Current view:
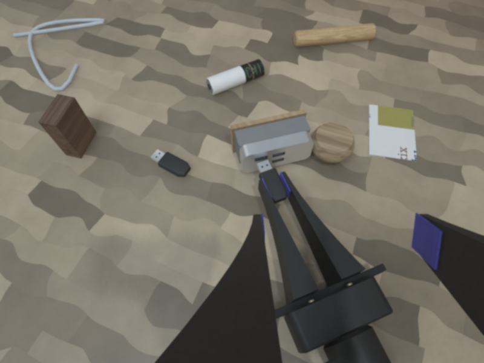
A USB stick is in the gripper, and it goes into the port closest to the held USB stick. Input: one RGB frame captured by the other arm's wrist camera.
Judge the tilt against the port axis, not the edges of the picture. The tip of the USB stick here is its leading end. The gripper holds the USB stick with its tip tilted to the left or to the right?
The tip is tilted to the left.
